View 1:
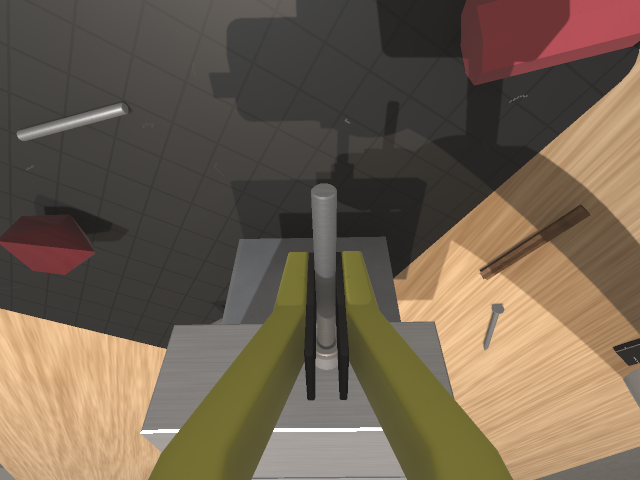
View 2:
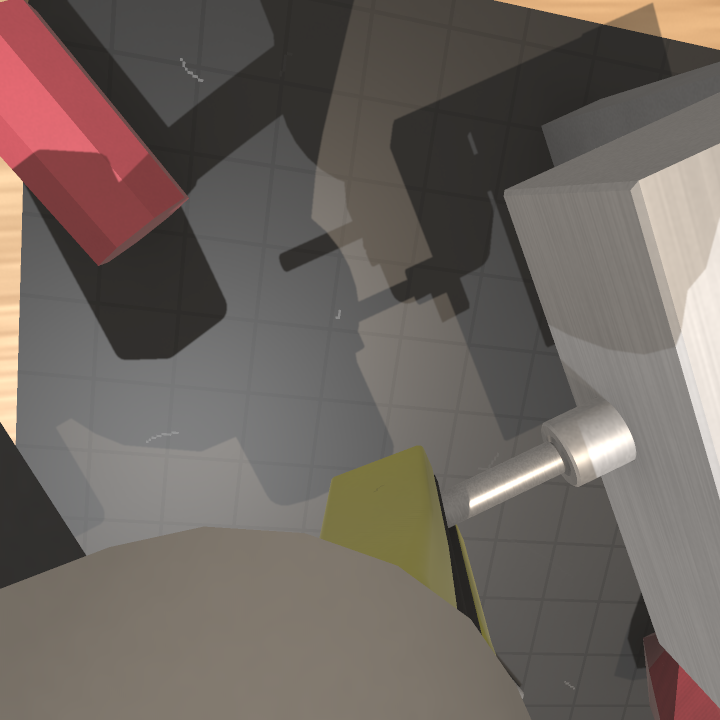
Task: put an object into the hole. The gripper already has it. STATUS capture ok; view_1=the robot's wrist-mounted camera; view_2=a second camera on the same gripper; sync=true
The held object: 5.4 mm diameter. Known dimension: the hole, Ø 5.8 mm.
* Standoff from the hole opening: 0.2 mm
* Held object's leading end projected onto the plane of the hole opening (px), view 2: [558, 455]
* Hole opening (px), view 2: [558, 455]
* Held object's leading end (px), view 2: [557, 455]
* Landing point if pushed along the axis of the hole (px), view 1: [326, 339]
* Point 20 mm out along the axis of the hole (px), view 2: [444, 510]
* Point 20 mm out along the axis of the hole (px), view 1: [325, 303]
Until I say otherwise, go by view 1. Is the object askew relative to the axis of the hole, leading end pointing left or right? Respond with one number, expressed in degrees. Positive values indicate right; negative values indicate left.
0
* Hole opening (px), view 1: [326, 339]
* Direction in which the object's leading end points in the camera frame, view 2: [0.91, -0.42, 0.05]
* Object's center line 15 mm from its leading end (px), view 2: [472, 496]
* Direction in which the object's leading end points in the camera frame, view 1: [0.02, 0.70, 0.71]
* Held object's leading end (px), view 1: [326, 339]
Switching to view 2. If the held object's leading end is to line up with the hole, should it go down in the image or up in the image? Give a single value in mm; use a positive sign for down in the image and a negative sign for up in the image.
0.0
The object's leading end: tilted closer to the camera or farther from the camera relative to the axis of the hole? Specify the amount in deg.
0°
